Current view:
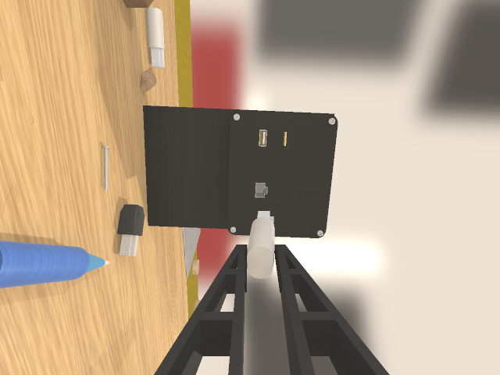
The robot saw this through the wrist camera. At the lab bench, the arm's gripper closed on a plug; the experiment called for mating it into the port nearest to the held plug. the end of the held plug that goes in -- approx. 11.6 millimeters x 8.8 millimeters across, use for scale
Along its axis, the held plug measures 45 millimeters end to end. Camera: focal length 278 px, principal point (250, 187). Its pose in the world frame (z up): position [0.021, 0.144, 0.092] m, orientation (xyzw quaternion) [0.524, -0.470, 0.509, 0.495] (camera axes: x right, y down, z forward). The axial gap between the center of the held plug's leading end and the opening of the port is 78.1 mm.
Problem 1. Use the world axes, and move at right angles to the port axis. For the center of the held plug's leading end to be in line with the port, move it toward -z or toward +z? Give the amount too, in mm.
0.6 mm +z
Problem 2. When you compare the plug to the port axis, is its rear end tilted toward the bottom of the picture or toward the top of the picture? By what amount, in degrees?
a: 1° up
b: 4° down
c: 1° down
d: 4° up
b
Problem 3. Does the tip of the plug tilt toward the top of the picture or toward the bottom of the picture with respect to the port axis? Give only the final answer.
Up
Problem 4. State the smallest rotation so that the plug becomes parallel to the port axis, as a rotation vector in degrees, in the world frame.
[4, 1, -4]
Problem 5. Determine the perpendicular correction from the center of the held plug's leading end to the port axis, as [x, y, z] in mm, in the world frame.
[-1.0, -0.3, 0.6]
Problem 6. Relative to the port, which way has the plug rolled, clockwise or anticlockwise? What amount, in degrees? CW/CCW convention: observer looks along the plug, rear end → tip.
2° anticlockwise
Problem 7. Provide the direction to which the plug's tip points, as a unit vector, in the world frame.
[0.35, -0.93, 0.08]
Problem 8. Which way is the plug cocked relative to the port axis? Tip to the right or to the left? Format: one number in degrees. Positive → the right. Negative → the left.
5
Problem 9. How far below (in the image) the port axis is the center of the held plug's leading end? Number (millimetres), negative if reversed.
-1.1
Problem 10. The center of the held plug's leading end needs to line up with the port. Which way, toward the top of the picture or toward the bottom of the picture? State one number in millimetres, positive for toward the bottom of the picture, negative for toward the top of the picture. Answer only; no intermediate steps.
1.1
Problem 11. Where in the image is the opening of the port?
(260, 190)
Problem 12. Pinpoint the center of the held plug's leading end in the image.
(264, 220)
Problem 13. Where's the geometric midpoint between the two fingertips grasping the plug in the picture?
(260, 248)
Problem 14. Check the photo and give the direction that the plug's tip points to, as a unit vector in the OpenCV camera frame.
[0.09, -0.29, 0.95]
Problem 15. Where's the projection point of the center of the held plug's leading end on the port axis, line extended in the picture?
(264, 221)
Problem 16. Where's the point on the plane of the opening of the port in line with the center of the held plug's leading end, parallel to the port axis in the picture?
(259, 189)
